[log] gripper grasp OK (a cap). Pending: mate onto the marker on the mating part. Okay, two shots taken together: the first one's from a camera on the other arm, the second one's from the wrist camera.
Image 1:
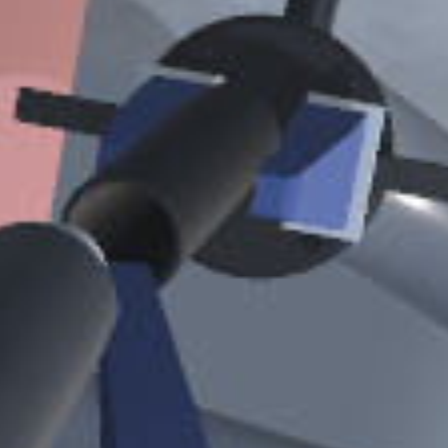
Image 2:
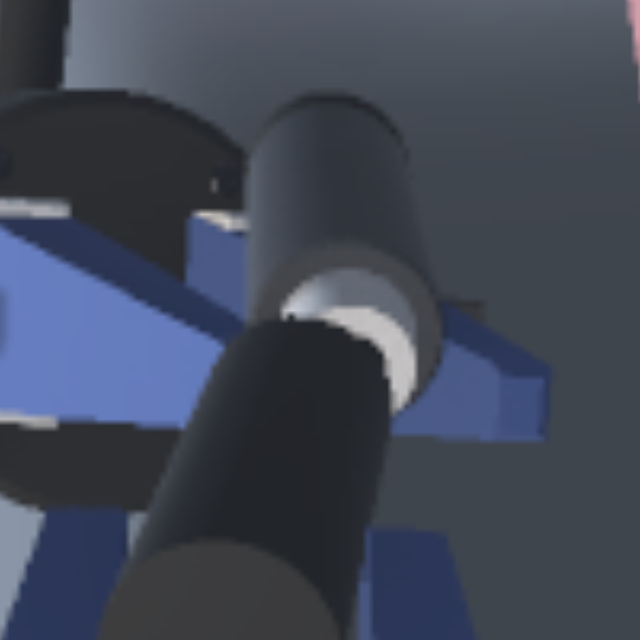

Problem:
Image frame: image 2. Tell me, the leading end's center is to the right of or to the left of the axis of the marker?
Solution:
Left

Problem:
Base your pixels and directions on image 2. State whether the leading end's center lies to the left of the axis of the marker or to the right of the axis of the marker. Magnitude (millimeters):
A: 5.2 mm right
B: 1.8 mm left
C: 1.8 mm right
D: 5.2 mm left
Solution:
D

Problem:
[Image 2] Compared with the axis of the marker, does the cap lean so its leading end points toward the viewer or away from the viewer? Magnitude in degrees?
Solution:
Away, 1°

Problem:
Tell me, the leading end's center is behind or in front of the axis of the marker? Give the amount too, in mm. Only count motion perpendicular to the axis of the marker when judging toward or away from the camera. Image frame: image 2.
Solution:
In front, 1.4 mm

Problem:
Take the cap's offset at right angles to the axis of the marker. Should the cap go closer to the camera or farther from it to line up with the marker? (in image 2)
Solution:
Farther

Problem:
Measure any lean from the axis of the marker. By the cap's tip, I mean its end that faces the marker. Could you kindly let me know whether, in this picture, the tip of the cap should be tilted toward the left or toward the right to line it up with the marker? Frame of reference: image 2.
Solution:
The tip should be tilted toward the left.

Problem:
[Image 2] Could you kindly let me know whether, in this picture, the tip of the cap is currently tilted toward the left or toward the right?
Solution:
The tip is tilted toward the right.
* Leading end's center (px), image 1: (120,237)
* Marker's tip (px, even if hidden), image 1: (69,250)
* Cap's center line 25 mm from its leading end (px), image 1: (172,187)
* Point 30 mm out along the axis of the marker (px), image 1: (116,184)
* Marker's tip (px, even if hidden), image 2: (353,392)
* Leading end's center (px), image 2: (299,405)
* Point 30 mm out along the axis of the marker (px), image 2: (366,504)
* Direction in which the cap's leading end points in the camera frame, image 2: [0.07, -0.33, 0.94]
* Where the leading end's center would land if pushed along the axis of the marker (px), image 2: (298,382)
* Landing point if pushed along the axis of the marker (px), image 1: (109,254)

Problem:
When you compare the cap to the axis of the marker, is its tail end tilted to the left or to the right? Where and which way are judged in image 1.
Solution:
Right
